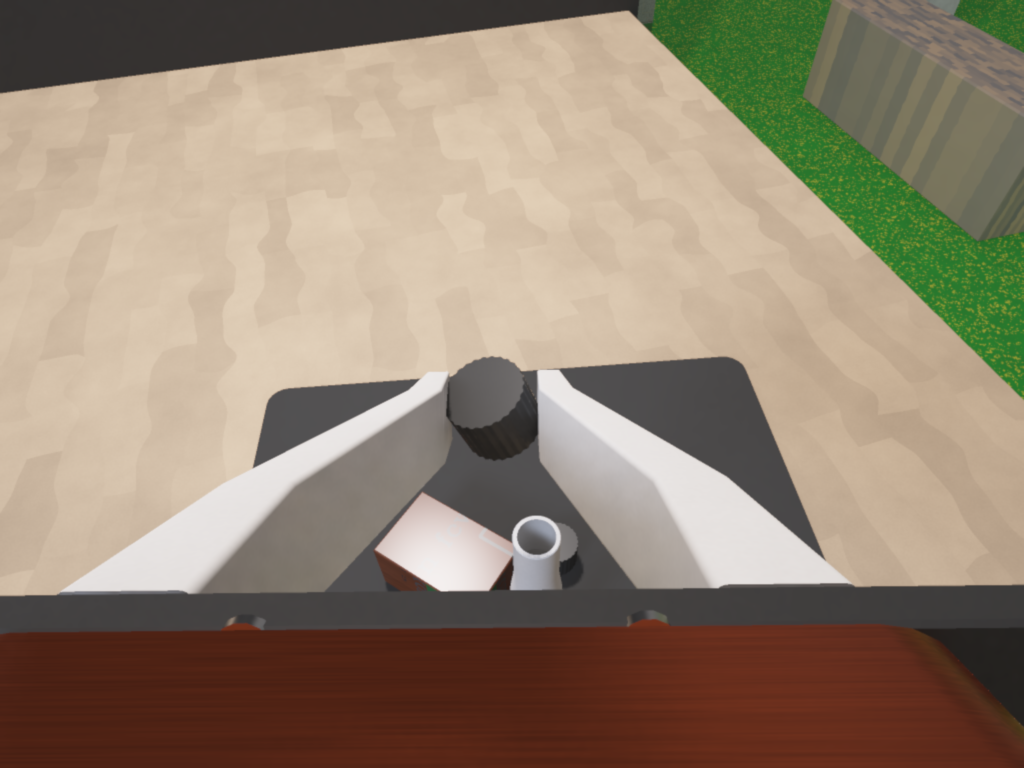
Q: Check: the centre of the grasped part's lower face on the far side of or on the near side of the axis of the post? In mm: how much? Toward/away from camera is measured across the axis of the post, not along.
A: Far side, 7.4 mm
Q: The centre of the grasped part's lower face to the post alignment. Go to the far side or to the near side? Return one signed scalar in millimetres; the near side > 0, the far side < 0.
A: +7.4
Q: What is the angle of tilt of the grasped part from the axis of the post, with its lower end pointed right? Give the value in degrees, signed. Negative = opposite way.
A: +17
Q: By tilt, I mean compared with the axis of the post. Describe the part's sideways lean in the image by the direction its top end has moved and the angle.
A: Left, 17°
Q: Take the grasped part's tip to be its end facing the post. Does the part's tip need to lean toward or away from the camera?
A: It needs to lean toward the camera.
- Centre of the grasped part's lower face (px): [503, 424]
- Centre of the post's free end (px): [536, 536]
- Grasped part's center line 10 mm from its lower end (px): [488, 401]
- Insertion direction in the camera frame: [0.03, 0.66, 0.75]
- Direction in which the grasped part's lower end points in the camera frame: [0.32, 0.57, 0.76]
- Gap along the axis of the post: 41.4 mm
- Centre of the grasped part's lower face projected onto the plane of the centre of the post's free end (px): [508, 513]
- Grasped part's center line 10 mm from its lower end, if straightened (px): [501, 397]
